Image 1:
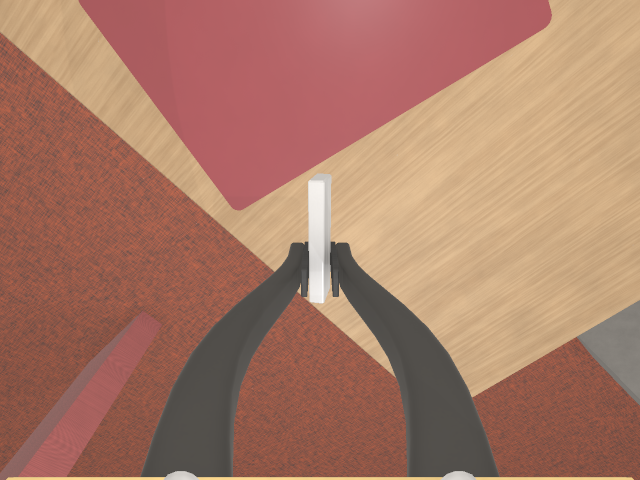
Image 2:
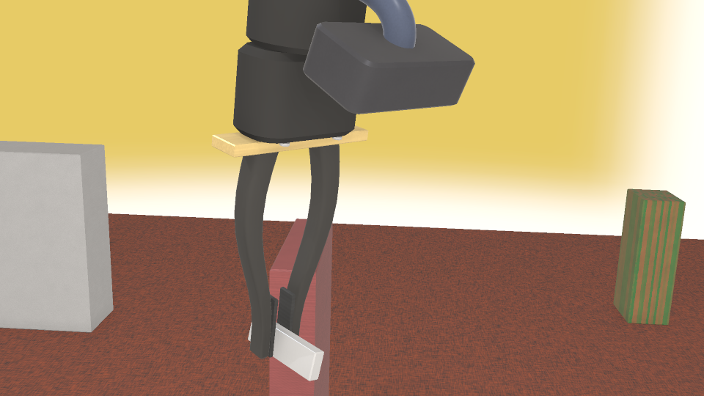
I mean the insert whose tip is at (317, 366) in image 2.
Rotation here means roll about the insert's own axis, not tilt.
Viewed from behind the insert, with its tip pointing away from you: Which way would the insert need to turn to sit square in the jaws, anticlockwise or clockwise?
clockwise

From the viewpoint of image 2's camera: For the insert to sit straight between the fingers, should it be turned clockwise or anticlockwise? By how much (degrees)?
anticlockwise, 12 degrees

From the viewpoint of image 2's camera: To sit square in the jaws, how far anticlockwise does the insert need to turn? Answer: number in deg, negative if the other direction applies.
12

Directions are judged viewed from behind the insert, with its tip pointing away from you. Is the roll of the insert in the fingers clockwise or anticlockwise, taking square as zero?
anticlockwise
